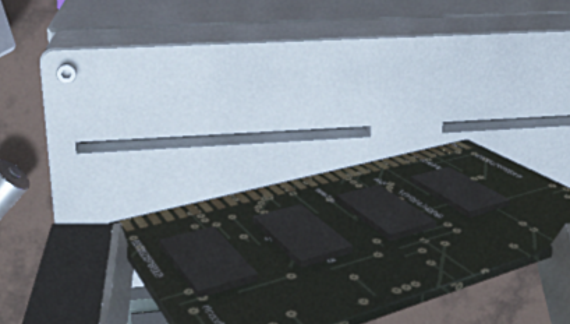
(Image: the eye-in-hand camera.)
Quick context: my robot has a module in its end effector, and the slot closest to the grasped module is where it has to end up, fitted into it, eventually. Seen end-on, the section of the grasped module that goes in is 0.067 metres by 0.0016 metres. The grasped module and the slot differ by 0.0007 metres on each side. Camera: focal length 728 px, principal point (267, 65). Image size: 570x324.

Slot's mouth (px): (227, 139)
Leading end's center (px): (309, 179)
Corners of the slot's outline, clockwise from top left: (74, 141), (371, 125), (370, 137), (75, 154)
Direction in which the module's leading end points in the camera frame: [-0.47, -0.25, 0.85]
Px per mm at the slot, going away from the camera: 4.0

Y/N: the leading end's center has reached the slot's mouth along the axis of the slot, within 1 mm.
No
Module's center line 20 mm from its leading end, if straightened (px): (339, 241)
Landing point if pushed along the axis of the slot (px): (266, 86)

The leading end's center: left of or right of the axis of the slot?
Right

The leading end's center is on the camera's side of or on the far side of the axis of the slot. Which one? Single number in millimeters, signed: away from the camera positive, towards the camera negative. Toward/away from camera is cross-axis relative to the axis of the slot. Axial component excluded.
-9.1

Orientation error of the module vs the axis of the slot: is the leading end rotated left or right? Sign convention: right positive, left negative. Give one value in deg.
-19
